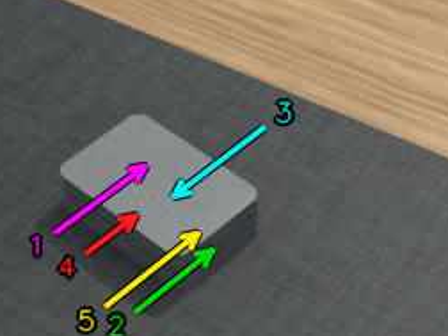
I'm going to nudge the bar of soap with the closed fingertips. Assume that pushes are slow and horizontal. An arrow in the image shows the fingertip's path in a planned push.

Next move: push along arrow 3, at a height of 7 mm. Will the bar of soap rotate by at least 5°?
No.
